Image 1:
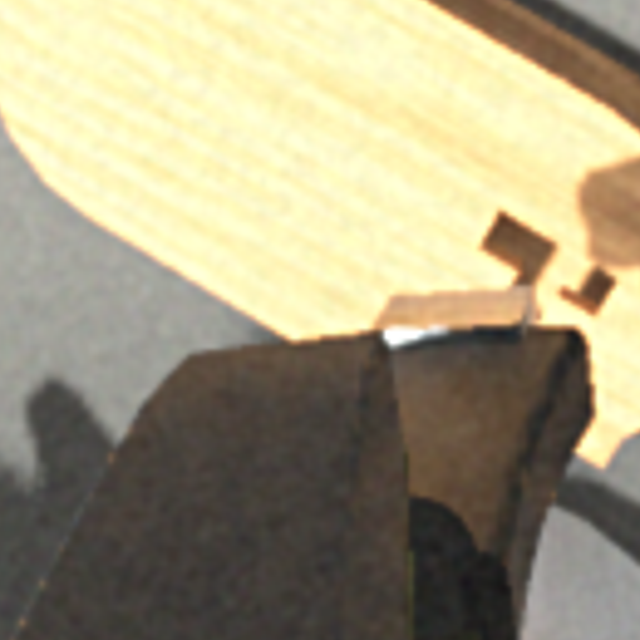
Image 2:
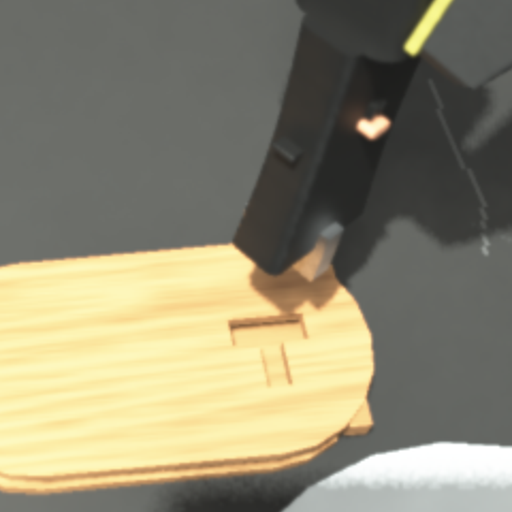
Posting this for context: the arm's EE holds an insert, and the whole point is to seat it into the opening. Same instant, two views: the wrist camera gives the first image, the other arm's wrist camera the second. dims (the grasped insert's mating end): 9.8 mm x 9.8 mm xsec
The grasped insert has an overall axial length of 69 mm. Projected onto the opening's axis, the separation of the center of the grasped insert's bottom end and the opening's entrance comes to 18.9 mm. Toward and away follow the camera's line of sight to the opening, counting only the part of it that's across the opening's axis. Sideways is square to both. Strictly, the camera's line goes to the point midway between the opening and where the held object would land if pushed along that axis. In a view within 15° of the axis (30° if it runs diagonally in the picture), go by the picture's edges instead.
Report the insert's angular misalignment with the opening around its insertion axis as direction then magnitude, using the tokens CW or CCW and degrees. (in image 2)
CCW 35
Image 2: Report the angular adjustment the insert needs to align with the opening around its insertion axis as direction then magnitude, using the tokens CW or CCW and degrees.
CW 35
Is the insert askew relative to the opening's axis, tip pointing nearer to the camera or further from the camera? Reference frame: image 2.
Nearer
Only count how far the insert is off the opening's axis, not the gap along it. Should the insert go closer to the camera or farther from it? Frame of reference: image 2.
Closer
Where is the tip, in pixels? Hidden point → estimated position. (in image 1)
(472, 356)
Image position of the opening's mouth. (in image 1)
(529, 295)
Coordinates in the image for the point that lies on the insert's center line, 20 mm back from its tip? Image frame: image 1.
(419, 469)
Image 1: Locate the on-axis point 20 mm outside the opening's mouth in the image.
(443, 421)
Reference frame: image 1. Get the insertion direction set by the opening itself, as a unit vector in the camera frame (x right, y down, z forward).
[0.37, -0.44, 0.82]
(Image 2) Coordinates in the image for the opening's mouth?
(272, 350)
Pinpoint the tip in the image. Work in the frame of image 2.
(288, 252)
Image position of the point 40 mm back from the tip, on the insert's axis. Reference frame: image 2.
(377, 9)
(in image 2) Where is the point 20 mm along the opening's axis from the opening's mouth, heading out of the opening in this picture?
(303, 283)
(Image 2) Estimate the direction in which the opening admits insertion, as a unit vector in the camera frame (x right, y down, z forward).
[0.03, 0.48, 0.88]
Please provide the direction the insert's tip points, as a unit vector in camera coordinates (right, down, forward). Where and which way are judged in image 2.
[-0.03, 0.64, 0.77]
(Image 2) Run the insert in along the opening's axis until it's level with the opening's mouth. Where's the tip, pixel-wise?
(261, 317)
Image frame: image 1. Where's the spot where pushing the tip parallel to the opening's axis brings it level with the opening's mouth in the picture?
(552, 241)
